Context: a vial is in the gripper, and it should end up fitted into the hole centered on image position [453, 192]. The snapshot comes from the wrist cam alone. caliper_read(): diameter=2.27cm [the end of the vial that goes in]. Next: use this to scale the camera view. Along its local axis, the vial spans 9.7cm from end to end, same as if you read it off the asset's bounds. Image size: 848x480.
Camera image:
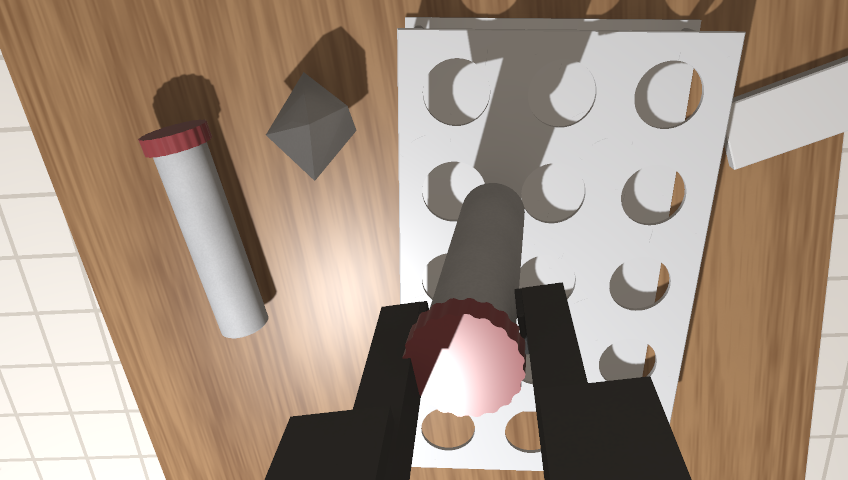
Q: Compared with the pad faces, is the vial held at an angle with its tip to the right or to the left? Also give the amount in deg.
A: right, 5°
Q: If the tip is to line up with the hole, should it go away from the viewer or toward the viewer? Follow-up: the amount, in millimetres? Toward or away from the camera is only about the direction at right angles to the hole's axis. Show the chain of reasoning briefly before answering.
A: Tip at (493, 211), hole at (453, 192)
Gap along the axis ≈ 12.3 mm
Pushed straight in, it lands at (491, 200)
Its miss has a component of 11.3 px away from the viewer
Scale that way ≈ 2.49 px/mm
Offset = 11.3 / 2.49 = 4.5 mm
Answer: toward, 4.5 mm
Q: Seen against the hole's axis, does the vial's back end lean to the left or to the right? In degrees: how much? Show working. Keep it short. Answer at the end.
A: Tip at (493, 211)
50 mm back along its center line: (481, 274)
If it were straight, that would be at (503, 273)
The difference has a component of 22.1 px to the left
At about 3.43 px/mm, that's 22.1 / 3.43 = 6.4 mm
Its back end leans asin(6.4 / 50) = 7° that way, so its tip points to the right
Answer: left, 7°
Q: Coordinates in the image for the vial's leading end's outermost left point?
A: (465, 212)
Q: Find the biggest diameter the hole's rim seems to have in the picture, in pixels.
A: 63 px
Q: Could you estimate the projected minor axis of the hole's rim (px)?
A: 59 px
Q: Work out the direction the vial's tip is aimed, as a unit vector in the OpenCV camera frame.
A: [0.17, -0.41, 0.90]
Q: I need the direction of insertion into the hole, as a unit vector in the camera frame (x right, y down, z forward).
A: [0.04, -0.40, 0.92]
